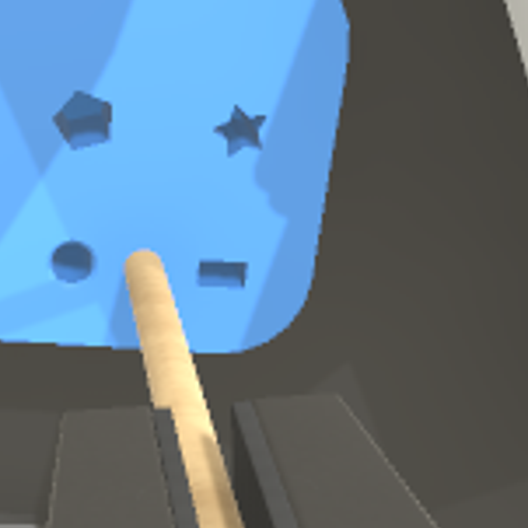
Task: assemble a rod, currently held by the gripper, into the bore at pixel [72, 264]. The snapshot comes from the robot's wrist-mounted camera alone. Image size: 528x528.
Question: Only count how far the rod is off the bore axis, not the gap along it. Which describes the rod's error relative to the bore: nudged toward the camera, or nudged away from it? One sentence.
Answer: It's nudged away from the camera.
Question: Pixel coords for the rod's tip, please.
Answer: x=143, y=267
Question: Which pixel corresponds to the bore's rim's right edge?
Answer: x=93, y=261
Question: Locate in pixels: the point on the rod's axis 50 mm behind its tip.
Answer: x=196, y=468
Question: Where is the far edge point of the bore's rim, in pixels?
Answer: x=75, y=284
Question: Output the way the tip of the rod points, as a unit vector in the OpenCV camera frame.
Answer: [0.01, -0.35, 0.94]
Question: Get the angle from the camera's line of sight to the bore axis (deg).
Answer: 21°
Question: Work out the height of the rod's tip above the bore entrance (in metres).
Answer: 0.000 m
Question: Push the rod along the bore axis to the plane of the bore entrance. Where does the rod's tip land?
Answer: x=143, y=267
